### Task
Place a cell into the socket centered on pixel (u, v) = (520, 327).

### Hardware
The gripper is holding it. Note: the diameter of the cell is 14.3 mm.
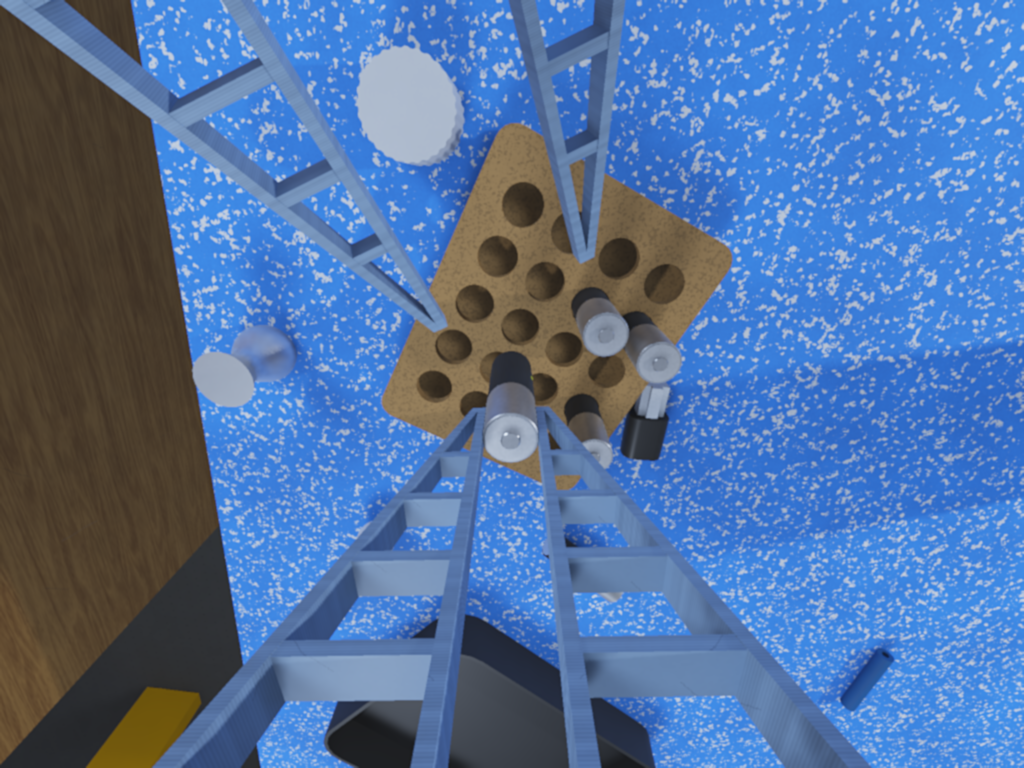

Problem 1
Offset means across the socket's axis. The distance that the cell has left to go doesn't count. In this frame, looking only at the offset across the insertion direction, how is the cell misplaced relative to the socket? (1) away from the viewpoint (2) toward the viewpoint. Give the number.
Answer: 1

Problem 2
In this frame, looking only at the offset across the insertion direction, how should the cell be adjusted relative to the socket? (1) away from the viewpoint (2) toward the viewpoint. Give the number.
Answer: 2

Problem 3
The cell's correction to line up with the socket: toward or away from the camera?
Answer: Toward

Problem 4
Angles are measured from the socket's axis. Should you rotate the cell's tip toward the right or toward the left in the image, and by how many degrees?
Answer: Toward the right, 2°

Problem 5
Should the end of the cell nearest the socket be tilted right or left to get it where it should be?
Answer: right

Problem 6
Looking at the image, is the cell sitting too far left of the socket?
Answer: Yes

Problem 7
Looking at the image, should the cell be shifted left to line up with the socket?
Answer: No

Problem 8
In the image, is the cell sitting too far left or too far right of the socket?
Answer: Left

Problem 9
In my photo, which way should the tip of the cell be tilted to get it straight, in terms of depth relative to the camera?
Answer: Toward the camera

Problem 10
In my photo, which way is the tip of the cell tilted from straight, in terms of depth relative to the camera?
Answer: Away from the camera

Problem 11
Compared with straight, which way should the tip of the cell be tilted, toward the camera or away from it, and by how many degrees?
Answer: Toward the camera, 2°
